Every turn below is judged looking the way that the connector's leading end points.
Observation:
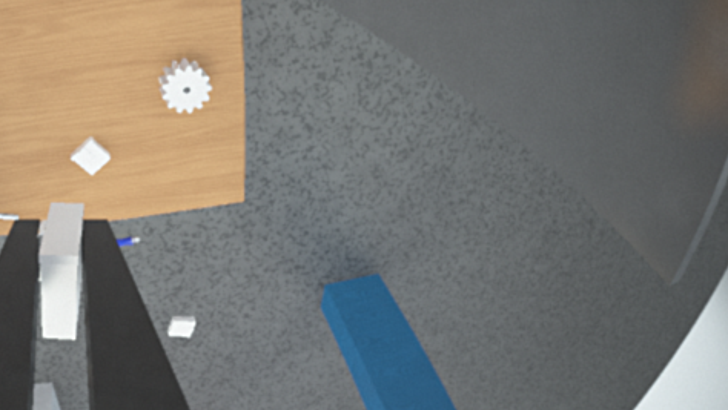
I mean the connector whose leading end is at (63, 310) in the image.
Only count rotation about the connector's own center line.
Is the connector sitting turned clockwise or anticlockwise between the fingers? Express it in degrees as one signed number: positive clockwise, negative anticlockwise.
+5
